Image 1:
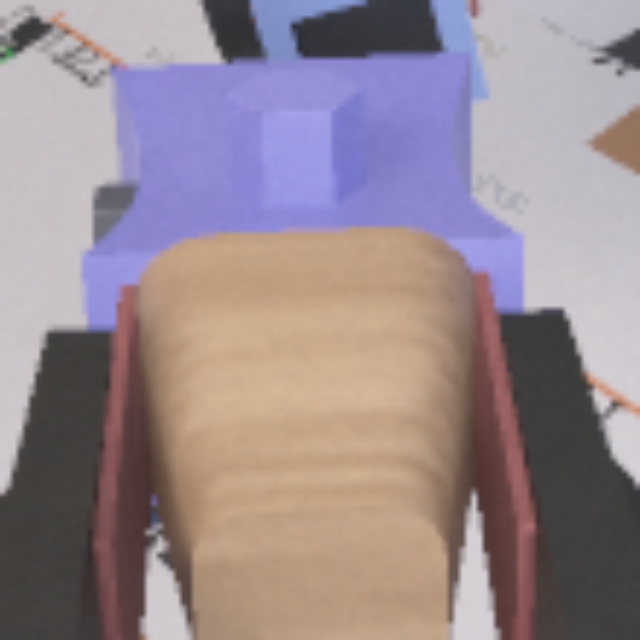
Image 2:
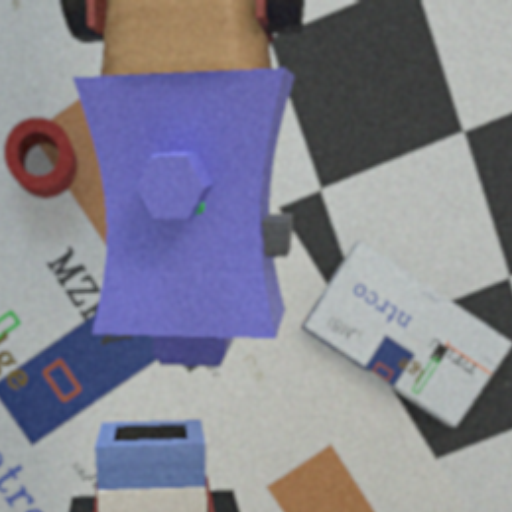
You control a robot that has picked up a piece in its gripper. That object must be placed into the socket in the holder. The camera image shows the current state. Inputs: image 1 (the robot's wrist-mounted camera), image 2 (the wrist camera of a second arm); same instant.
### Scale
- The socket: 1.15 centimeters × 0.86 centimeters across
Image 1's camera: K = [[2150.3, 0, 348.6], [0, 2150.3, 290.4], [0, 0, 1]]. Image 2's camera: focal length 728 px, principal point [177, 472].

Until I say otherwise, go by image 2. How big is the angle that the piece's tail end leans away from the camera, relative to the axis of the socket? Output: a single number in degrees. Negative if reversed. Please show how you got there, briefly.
If it were straight, the piece would be seen about 79° from end-on
It's seen about 73° from end-on
Its tail end leans 79 - 73 = 6° toward the camera, so its tip points away from the camera
Answer: -6
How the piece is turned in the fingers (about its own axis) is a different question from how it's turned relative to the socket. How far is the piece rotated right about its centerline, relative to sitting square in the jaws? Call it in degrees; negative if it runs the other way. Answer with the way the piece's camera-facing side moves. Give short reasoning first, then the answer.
Across its tip, its midline runs from [165, 358] to [223, 360]
Square in the fingers, that would run from [165, 358] to [223, 360]
So it's rolled about 0°
Answer: 0
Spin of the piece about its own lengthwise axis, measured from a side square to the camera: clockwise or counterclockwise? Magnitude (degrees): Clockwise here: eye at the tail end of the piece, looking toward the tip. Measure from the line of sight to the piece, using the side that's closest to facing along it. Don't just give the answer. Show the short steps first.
Across its tip, its midline runs from [165, 358] to [223, 360]
Square to the camera, that would run from [164, 360] to [223, 358]
So it's rolled about 11° clockwise
Answer: clockwise, 11 degrees
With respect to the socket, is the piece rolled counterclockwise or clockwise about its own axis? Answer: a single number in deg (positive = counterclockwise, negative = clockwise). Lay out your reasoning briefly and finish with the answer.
Across its tip, its midline runs from [165, 358] to [223, 360]
Matched to the socket, that would run from [164, 360] to [223, 358]
So it's rolled about 13° clockwise
Answer: -13
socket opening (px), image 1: [371, 50]
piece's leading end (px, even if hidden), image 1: [294, 141]
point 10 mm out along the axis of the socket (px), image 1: [381, 106]
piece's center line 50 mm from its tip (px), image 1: [313, 472]
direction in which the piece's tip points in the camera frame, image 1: [-0.04, -0.44, 0.90]
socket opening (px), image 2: [150, 432]
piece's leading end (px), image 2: [193, 359]
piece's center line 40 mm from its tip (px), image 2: [189, 63]
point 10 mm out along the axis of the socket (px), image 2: [148, 370]
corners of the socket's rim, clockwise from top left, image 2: [116, 426], [185, 424], [187, 439], [113, 441]
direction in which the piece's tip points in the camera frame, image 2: [0.03, 0.90, 0.43]
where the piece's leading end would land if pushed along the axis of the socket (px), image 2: [195, 430]
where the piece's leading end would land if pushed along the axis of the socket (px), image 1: [288, 75]
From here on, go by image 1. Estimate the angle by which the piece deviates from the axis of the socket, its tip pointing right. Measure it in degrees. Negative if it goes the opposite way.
1
